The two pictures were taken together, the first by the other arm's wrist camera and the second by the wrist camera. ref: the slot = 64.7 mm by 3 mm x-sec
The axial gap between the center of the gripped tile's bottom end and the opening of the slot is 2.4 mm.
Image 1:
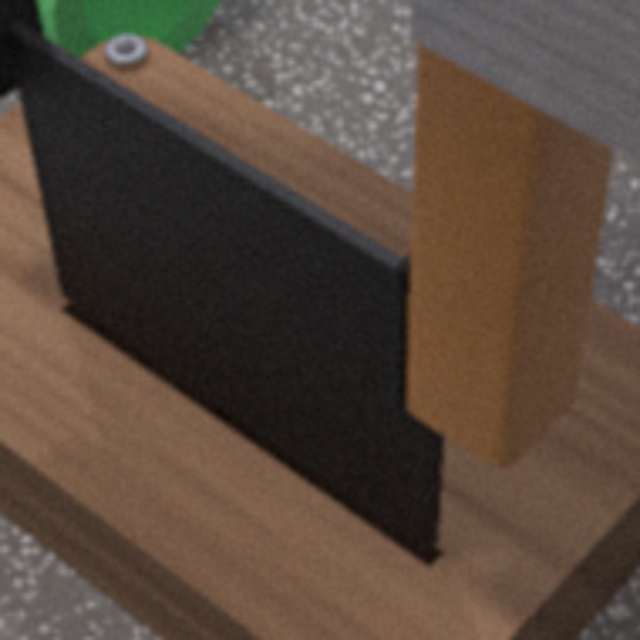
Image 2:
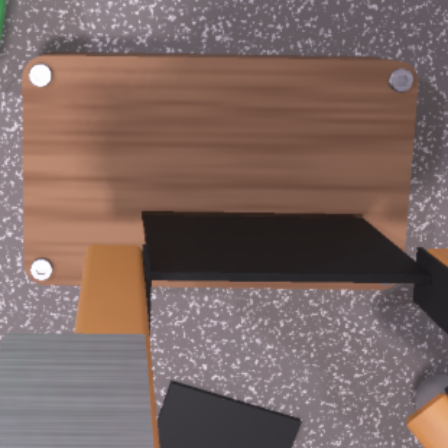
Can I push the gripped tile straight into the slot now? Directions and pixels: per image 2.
Yes. It's lined up and straight, so push it straight in.
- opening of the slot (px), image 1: (241, 424)
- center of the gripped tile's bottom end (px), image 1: (239, 412)
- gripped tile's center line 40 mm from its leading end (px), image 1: (217, 191)
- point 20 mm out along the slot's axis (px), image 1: (230, 323)
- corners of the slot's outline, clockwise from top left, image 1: (59, 309), (75, 297), (445, 552), (429, 568)
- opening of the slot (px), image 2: (251, 217)
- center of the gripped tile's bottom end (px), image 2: (252, 219)
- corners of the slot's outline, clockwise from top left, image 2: (141, 210), (362, 214), (361, 223), (141, 220)
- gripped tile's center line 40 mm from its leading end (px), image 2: (284, 268)
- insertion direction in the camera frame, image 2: [0.00, -0.16, 0.99]
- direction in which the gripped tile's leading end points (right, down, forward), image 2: [0.00, -0.16, 0.99]
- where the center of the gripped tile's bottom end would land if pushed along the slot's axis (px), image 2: (251, 217)
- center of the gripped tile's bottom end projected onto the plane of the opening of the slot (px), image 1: (240, 423)
